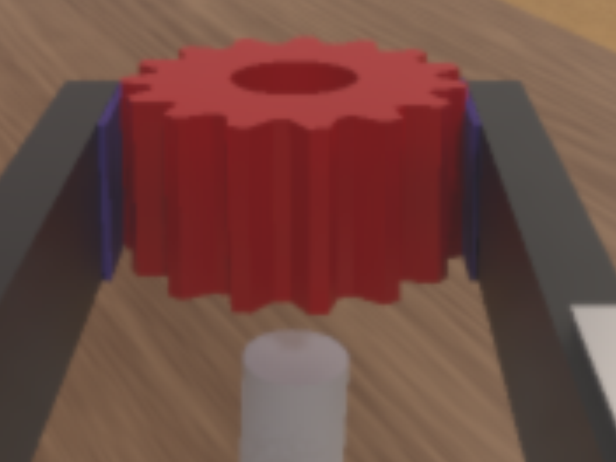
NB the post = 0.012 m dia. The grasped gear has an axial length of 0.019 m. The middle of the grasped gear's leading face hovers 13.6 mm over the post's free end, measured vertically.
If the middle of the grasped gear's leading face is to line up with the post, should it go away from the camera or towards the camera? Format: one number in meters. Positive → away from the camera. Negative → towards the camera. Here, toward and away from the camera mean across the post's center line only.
-0.0010

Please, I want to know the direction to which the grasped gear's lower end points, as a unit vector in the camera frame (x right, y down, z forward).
[0.00, 0.98, 0.20]

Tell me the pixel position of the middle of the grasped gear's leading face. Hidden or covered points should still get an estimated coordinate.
(294, 243)

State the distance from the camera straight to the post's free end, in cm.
16.5 cm

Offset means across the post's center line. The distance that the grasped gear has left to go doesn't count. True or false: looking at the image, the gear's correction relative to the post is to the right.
True

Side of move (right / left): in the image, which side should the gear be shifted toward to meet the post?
Right

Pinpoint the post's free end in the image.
(295, 356)

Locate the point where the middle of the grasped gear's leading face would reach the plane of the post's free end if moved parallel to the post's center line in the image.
(290, 352)

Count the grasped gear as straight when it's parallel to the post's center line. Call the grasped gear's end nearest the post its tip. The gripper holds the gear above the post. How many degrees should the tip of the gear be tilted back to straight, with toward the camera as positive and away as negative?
-4°

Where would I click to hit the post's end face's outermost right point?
(348, 358)

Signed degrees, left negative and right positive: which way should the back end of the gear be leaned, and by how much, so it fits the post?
+3°

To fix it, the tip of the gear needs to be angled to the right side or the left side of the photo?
It needs to be angled to the left side.

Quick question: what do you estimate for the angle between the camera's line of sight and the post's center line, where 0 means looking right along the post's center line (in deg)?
59
